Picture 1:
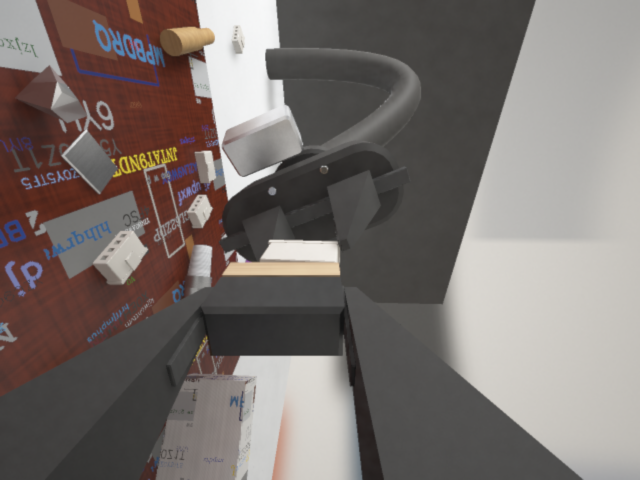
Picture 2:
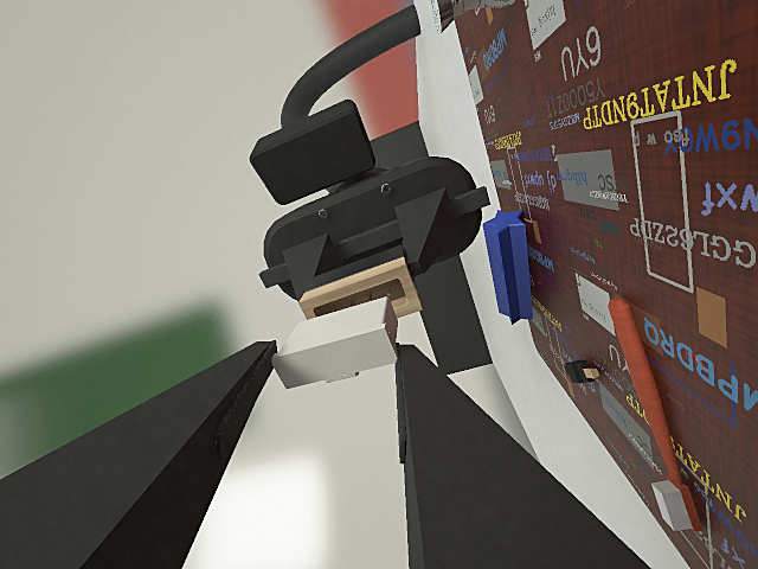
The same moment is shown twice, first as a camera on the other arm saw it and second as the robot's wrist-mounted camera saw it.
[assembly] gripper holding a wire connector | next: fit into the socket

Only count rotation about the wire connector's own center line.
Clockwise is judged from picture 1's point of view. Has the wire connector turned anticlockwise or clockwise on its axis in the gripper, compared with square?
clockwise
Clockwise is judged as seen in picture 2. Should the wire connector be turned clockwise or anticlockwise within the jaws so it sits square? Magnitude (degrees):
clockwise, 21 degrees
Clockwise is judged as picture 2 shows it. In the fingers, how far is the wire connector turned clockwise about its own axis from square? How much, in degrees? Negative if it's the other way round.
-21
